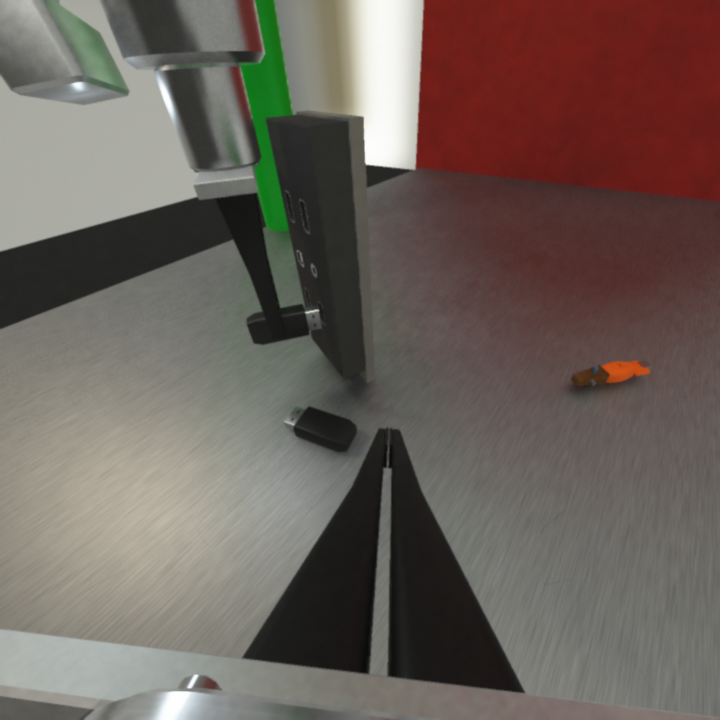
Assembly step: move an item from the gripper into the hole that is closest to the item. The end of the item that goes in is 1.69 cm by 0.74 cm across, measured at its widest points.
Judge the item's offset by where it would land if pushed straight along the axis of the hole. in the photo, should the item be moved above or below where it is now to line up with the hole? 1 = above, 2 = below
1
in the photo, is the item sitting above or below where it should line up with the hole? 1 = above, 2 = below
2
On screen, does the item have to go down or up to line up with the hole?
Up
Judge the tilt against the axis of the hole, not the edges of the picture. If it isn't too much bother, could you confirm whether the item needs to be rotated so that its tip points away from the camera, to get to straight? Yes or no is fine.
Yes
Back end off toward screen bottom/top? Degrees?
Toward screen top, 8°
